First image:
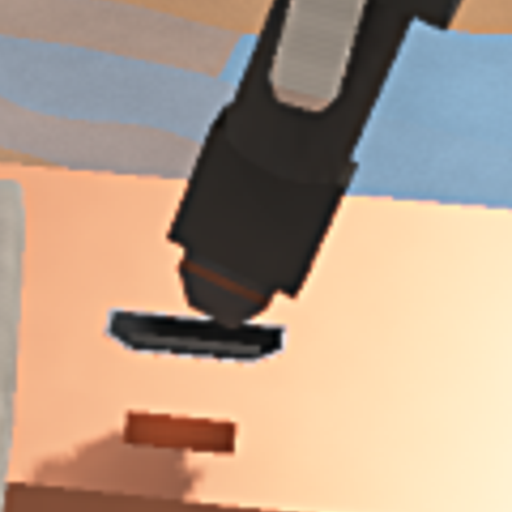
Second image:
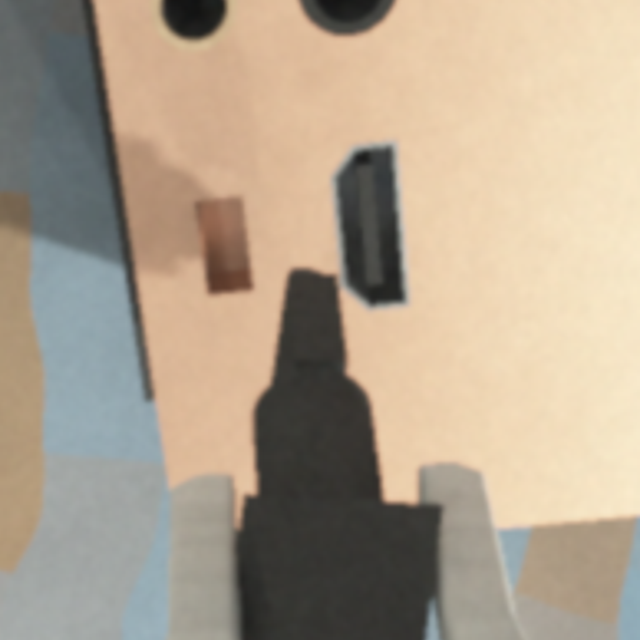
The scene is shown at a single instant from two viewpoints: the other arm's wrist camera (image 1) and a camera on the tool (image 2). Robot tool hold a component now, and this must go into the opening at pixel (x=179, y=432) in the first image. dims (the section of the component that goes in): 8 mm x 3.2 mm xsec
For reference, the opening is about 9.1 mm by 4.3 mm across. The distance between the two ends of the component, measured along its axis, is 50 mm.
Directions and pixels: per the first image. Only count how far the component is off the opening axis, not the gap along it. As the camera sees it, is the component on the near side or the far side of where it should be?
the far side
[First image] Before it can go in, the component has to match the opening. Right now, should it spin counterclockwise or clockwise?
counterclockwise
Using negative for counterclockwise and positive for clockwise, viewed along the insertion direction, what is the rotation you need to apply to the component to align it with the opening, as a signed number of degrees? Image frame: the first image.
-13°
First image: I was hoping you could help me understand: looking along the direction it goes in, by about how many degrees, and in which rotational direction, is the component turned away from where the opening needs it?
13° clockwise
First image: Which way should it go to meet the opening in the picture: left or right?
Left
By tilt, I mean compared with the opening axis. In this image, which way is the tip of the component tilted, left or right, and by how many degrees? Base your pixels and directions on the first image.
Left, 16 degrees
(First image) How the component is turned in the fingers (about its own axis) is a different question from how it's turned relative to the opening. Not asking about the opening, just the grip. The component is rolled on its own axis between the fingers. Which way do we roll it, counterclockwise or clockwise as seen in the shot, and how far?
Counterclockwise, 8°
